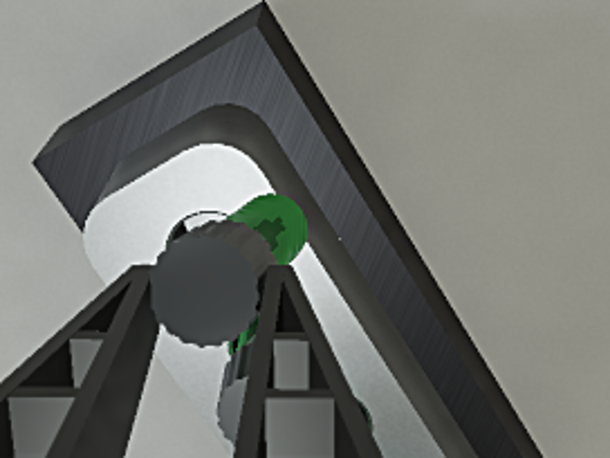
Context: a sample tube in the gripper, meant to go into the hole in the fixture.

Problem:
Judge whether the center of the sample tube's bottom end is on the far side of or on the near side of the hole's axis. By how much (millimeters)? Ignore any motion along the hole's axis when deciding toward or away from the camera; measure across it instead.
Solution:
Near side, 9.5 mm
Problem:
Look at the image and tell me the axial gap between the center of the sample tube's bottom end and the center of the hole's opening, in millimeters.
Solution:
7.0 mm
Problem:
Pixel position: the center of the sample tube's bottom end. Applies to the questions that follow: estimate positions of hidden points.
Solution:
(273, 228)
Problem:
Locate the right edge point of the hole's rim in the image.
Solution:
(252, 263)
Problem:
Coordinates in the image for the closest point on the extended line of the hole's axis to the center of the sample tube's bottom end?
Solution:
(206, 270)
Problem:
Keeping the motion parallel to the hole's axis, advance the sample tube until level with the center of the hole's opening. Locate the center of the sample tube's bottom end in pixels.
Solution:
(275, 213)
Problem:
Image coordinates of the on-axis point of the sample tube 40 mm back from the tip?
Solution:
(213, 282)
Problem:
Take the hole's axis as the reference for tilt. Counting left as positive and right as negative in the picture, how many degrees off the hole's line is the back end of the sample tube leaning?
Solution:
10°
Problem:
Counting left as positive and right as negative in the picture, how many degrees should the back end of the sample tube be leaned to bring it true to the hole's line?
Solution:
-10°
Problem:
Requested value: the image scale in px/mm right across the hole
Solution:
6.0
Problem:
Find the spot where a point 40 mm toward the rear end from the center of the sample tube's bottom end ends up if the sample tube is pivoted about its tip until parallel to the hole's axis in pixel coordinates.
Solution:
(257, 332)
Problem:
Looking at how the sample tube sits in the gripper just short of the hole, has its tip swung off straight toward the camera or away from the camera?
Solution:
Its tip has swung 8° away from the camera.
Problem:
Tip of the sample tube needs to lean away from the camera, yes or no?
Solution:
No
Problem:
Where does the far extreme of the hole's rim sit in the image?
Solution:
(203, 292)
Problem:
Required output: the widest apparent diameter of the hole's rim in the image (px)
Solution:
85 px
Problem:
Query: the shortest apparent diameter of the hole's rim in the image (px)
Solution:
78 px
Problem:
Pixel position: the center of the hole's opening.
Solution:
(211, 254)
